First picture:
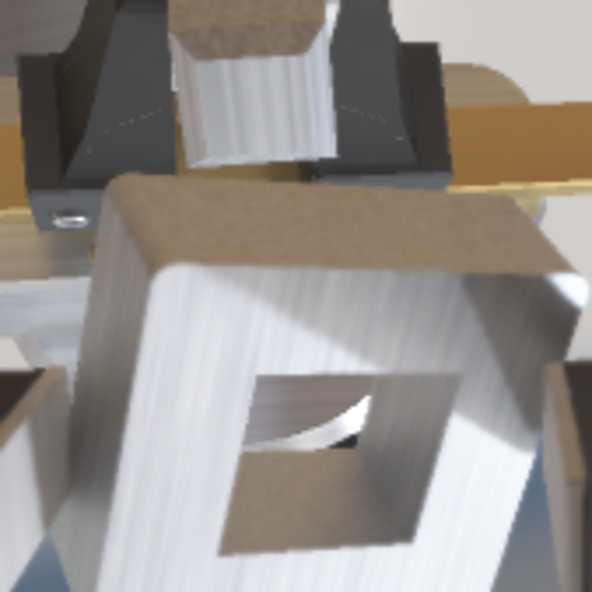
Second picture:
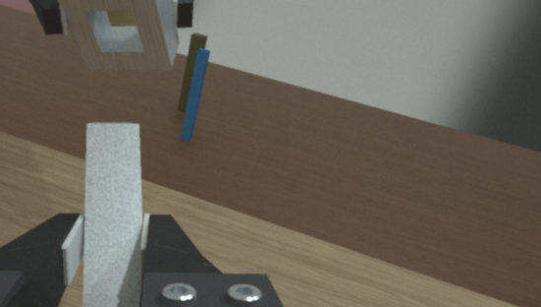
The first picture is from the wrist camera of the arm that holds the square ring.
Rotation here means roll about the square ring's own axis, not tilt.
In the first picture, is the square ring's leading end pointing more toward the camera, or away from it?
away

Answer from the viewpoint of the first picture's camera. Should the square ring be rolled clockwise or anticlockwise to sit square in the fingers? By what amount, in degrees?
17° anticlockwise

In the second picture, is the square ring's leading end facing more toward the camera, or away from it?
toward
